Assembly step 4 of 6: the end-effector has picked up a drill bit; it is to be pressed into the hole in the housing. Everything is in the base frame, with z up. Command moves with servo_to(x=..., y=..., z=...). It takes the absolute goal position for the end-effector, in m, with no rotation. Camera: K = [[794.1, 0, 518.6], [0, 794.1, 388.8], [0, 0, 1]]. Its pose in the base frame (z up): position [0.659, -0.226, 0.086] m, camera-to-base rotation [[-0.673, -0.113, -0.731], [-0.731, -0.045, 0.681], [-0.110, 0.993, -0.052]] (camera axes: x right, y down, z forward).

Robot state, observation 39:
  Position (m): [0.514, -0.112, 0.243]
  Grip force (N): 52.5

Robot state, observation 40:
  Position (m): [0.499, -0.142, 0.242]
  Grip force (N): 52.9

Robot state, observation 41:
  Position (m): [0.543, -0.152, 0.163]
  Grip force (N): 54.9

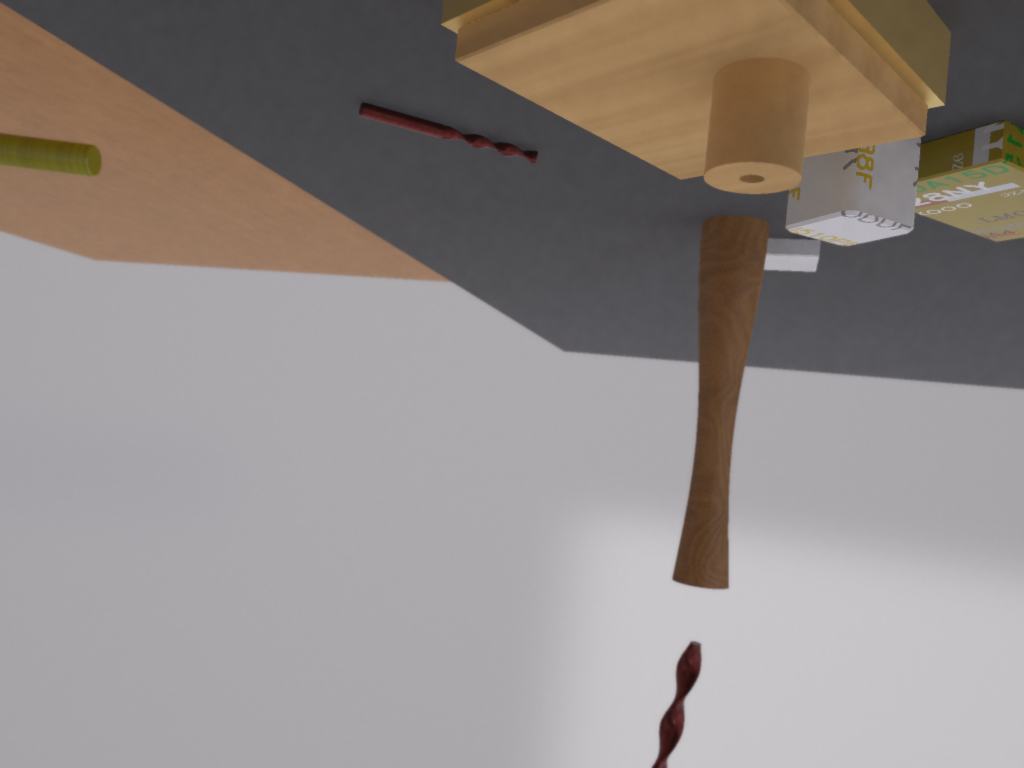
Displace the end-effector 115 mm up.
servo_to(x=0.543, y=-0.152, z=0.278)

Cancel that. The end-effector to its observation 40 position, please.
servo_to(x=0.499, y=-0.142, z=0.242)

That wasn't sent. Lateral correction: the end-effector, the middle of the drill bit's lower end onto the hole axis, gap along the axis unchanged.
servo_to(x=0.540, y=-0.152, z=0.163)

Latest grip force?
54.9 N
